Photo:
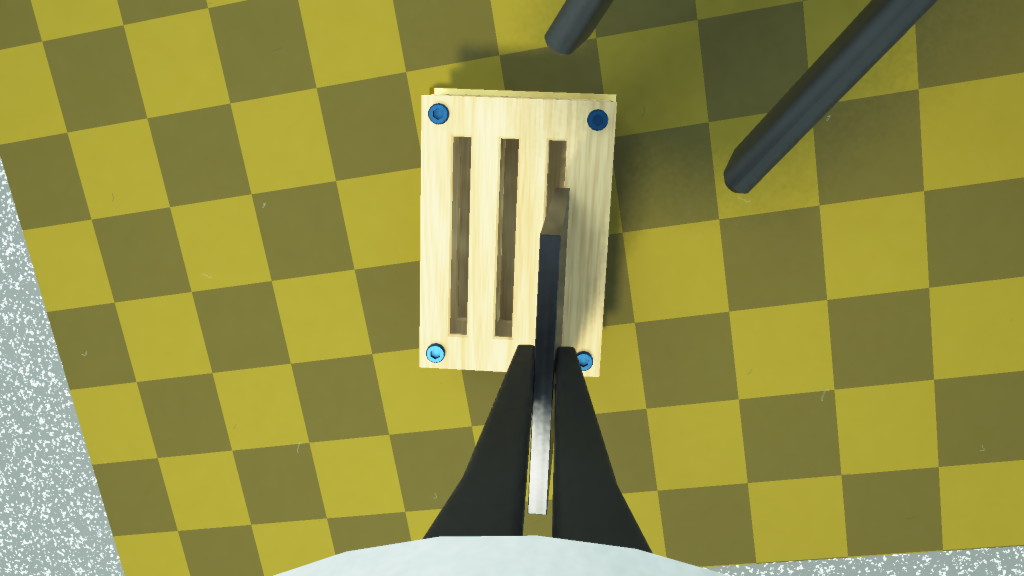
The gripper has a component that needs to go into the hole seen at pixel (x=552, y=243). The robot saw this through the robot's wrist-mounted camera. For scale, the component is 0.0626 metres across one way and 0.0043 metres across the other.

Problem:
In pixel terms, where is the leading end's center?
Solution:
(557, 286)
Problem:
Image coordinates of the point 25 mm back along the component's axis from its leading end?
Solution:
(554, 306)
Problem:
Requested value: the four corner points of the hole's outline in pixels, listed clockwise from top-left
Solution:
(548, 140), (567, 140), (556, 340), (539, 339)
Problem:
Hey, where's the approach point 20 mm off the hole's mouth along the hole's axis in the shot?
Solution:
(551, 256)
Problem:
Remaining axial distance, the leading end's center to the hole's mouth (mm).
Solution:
Hard to tell from nearly end-on: probably 0 to 10 mm. A side view would help.
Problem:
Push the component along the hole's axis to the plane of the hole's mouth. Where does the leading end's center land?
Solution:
(558, 285)
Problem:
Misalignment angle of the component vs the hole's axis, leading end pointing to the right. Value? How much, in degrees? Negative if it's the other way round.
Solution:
1
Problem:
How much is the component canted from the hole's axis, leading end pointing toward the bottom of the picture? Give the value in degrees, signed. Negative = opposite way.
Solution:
1
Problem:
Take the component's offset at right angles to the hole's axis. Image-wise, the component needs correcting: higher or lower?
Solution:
Higher
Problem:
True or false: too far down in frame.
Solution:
True
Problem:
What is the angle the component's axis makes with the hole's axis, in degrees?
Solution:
2
